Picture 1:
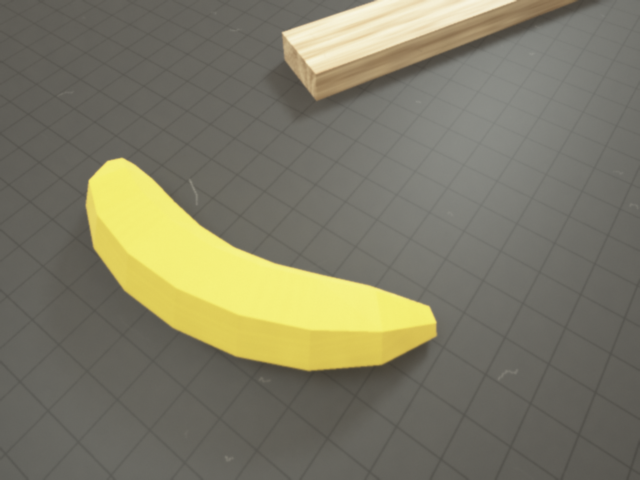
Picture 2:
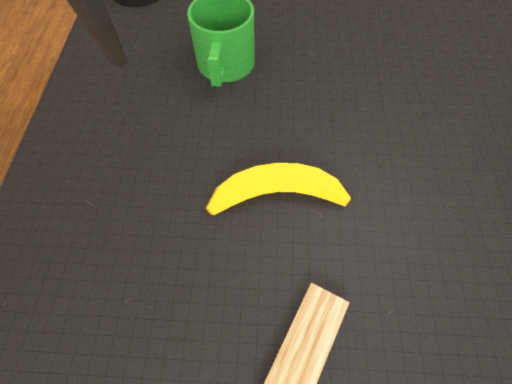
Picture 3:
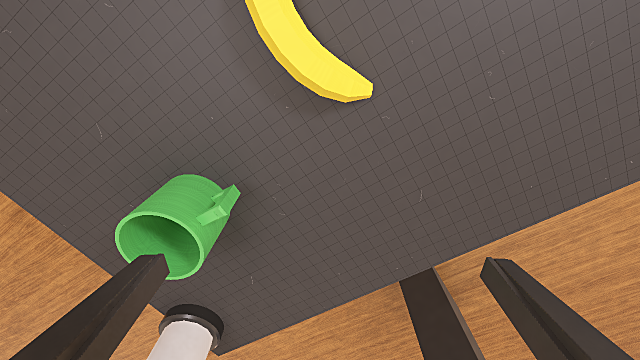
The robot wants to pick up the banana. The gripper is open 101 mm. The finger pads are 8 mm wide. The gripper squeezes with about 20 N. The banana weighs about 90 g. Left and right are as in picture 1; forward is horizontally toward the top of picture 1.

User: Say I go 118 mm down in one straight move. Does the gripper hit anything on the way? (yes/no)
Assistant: no
